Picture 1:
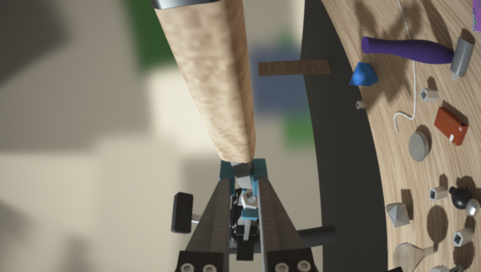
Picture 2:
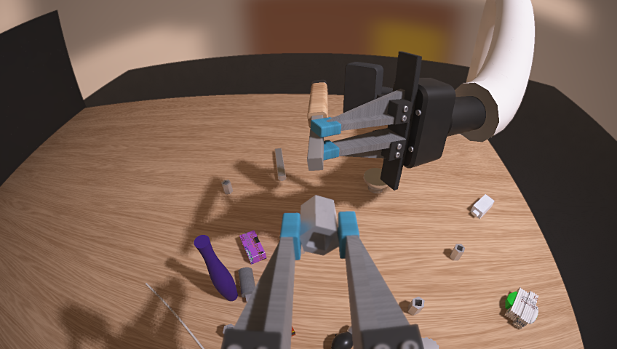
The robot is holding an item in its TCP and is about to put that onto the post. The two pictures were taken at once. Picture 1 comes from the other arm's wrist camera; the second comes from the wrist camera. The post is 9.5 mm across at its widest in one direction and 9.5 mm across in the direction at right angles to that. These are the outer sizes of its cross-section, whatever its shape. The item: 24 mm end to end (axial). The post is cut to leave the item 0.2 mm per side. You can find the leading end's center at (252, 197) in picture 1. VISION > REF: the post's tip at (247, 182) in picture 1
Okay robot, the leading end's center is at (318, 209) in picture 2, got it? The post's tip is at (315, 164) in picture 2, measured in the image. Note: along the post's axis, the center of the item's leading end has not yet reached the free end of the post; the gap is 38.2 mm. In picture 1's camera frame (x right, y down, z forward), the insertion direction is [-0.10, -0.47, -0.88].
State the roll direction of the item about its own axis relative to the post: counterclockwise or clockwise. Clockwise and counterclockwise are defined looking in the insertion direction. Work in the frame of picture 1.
Clockwise

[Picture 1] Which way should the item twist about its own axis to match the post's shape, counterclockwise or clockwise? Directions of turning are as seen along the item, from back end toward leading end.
Counterclockwise

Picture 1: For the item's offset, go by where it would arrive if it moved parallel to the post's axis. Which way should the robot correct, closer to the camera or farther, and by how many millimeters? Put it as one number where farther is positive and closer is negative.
+4 mm

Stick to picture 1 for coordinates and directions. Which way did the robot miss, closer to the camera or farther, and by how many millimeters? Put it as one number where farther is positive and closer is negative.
-4 mm

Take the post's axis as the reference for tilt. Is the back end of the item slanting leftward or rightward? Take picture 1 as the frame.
It slants leftward.

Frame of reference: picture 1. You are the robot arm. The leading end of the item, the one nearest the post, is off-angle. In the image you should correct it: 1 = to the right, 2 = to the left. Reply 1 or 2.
2
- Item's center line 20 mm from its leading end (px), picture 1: (251, 201)
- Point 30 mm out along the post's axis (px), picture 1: (249, 191)
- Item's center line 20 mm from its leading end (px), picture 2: (319, 235)
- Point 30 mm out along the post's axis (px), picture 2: (313, 196)
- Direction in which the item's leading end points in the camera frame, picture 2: [0.01, -0.50, 0.86]
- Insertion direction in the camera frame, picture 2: [0.05, -0.61, 0.79]
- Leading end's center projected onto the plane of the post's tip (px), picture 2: (320, 167)
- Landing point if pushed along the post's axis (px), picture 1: (250, 186)

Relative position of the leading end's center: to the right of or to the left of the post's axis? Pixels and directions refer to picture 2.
Right

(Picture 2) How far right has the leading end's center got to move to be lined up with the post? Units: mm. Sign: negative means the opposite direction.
-3
